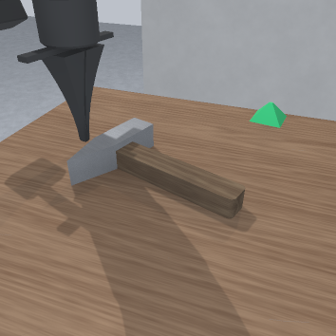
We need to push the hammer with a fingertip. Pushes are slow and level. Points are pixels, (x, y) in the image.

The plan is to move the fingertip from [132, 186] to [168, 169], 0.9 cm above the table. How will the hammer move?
It slides, and turns counterclockwise by about 20° (seen from above).
